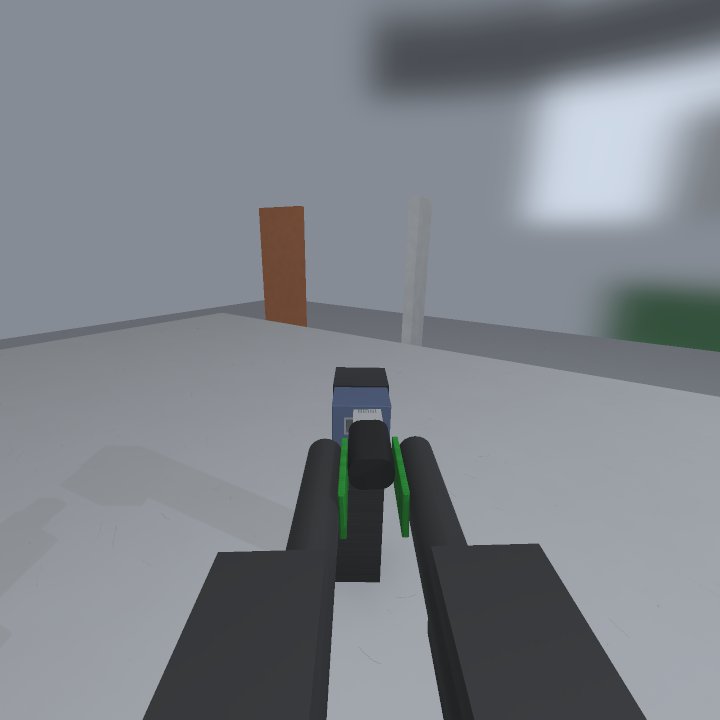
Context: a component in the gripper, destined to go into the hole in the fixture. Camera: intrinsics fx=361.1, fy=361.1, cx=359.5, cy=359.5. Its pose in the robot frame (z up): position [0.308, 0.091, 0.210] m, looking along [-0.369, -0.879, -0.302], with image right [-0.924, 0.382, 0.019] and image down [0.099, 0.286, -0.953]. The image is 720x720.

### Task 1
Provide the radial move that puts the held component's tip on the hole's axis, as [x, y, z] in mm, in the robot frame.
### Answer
[3.1, -1.3, -14.9]
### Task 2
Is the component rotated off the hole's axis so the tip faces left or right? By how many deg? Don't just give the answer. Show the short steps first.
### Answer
Tip at [367, 416]
30 mm back along its center line: [369, 453]
If it were straight, that would be at [369, 455]
The difference has a component of 0.3 px right
At about 2.9 px/mm, that's 0.3 / 2.9 = 0.1 mm
Its tail end leans asin(0.1 / 30) = 0° that way
Final answer: 0°
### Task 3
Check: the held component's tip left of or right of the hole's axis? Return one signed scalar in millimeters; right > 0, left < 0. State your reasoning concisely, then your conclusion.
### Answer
Tip at [367, 416], hole at [358, 426]
Gap along the axis ≈ 19.2 mm
Pushed straight in, it lands at [366, 398]
Its miss has a component of 8.6 px right
Scale that way ≈ 2.08 px/mm
Offset = 8.6 / 2.08 = 4.1 mm
Final answer: 4.1
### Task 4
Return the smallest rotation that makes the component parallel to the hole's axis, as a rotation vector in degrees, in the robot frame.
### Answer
[-2, 1, 0]
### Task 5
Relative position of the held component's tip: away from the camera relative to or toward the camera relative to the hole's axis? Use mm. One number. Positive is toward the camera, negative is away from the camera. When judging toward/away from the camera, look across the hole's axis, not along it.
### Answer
14.7
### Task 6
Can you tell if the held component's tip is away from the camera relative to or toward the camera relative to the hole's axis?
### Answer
toward
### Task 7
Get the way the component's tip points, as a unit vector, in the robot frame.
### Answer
[-0.37, -0.93, -0.03]
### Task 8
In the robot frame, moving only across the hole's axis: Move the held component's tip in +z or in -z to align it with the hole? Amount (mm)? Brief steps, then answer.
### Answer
Move right ≈ -4.2 mm, along [-0.93, 0.37, 0.05]
Move away from the camera ≈ 14.7 mm, along [-0.05, 0.02, -1.00]
z: -4.2 × 0.05 + 14.7 × -1.0 = -14.9 mm
Final answer: 14.9 mm -z
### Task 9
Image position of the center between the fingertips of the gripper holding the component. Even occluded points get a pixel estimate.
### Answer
[370, 455]
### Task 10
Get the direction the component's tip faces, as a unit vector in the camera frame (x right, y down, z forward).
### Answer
[-0.01, -0.27, 0.96]
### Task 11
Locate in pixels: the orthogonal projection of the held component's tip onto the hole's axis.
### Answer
[358, 447]
